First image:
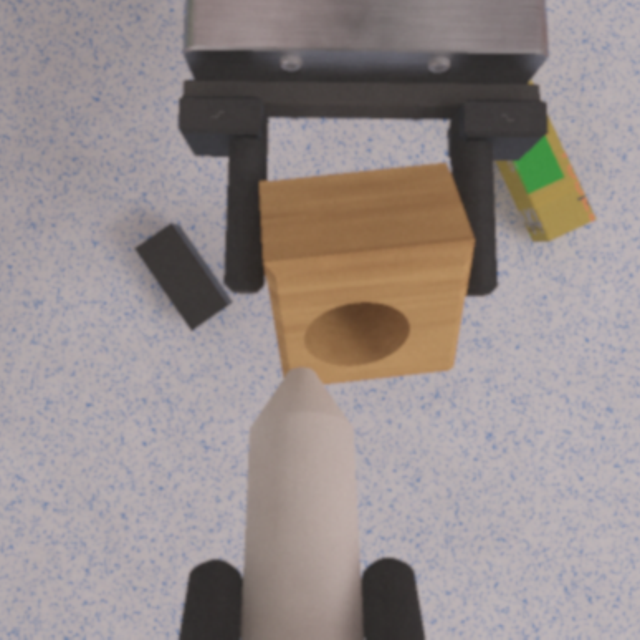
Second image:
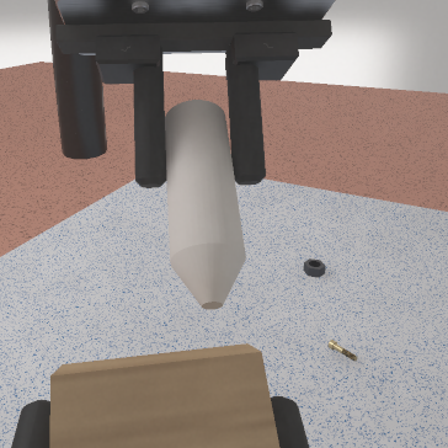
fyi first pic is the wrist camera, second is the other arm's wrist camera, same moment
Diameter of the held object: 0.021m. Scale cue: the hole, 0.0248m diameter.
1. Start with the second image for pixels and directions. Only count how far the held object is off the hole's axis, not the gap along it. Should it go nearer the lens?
No
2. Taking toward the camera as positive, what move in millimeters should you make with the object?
-4 mm
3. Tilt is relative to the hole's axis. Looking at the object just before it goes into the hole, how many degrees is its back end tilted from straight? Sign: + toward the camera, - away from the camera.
-9°
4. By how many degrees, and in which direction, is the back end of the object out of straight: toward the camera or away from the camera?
9°, away from the camera
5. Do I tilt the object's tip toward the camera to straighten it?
No.
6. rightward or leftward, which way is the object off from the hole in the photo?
rightward
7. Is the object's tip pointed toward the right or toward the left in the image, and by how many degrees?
Toward the left, 4°
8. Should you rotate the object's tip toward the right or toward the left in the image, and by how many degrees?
Toward the right, 4°
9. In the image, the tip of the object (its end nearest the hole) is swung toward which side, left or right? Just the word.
left
